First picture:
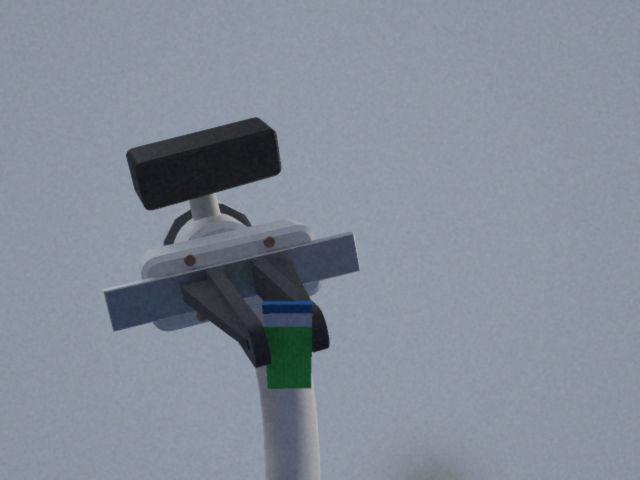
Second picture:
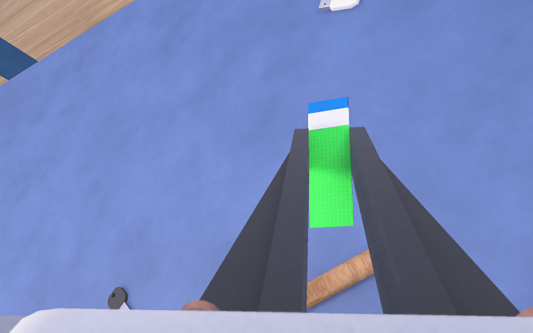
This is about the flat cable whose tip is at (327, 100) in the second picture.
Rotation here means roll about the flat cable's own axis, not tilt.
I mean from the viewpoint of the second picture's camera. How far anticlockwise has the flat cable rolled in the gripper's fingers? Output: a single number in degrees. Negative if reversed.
17
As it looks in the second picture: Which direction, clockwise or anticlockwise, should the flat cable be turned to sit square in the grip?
clockwise
